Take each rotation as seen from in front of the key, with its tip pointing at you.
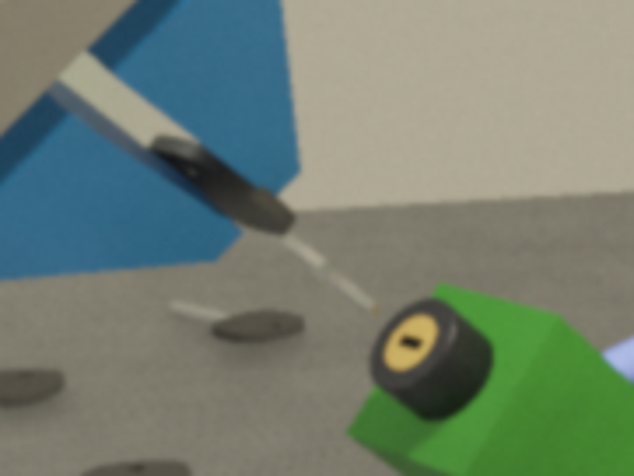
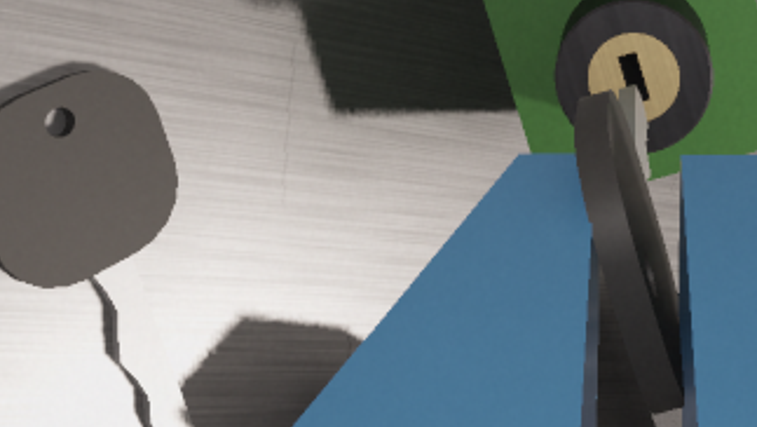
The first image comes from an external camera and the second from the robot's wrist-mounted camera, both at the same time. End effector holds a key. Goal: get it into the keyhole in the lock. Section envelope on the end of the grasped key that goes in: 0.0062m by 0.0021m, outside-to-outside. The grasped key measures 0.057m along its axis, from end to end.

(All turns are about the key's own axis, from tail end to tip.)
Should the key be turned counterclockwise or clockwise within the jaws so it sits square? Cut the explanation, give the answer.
counterclockwise
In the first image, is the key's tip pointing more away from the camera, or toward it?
away
